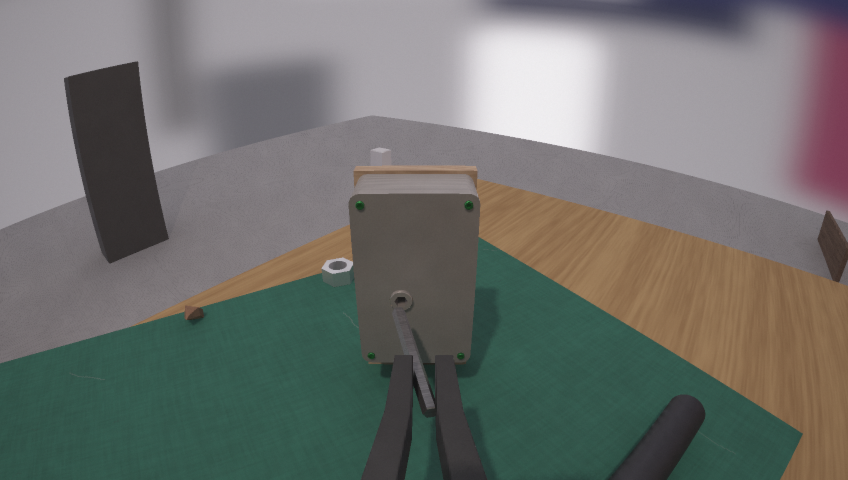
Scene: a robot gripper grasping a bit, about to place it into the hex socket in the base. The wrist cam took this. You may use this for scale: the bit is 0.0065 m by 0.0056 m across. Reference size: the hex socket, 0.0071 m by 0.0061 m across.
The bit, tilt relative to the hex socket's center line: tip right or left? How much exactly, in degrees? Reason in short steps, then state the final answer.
Tip at (398, 311)
50 mm back along its center line: (420, 381)
If it were straight, that would be at (392, 383)
The difference has a component of 28.2 px right
At about 2.52 px/mm, that's 28.2 / 2.52 = 11.2 mm
Its tail end leans asin(11.2 / 50) = 13° that way, so its tip points left
Answer: left, 13 degrees
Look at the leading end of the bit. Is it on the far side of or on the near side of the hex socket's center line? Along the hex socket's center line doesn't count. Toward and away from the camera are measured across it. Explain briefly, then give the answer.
Tip at (398, 311), hex socket at (401, 301)
Gap along the axis ≈ 13.1 mm
Pushed straight in, it lands at (399, 296)
Its miss has a component of 4.6 px to the near side
Scale that way ≈ 1.61 px/mm
Offset = 4.6 / 1.61 = 2.9 mm
Answer: near side
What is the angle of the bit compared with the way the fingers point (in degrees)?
13 degrees
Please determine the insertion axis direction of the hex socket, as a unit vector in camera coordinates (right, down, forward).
[0.00, -0.44, 0.90]
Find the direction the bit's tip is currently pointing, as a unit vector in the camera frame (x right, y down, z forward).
[-0.22, -0.43, 0.88]
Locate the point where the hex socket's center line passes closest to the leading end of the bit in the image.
(400, 316)
